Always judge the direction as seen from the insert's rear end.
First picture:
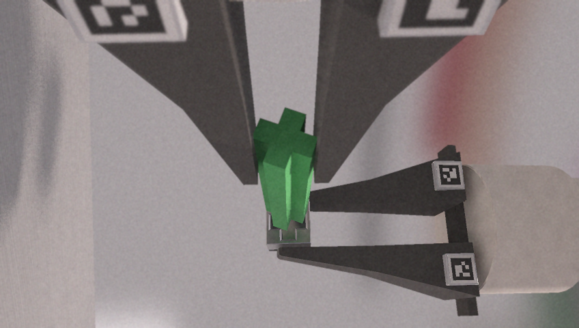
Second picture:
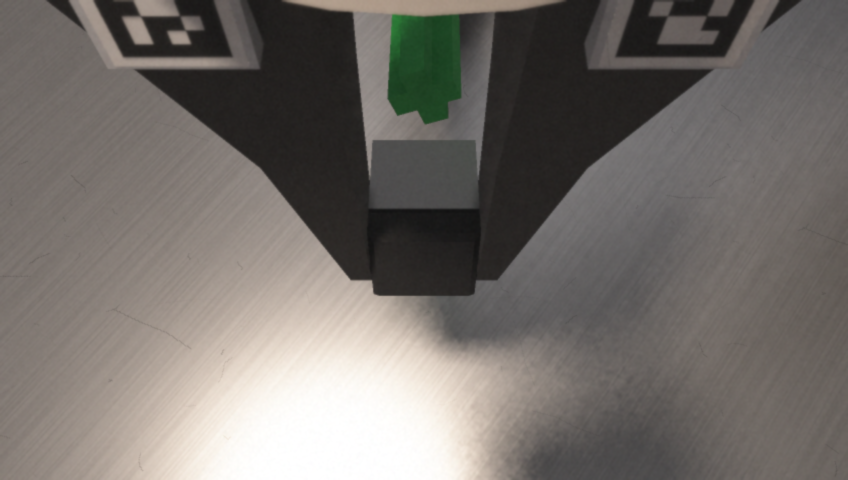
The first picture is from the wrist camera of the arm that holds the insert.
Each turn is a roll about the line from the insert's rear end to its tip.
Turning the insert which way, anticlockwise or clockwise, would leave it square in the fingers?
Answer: anticlockwise
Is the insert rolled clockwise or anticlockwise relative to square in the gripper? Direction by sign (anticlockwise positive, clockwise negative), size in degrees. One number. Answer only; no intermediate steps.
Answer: -21.2
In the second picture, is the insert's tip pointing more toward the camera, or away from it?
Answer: toward
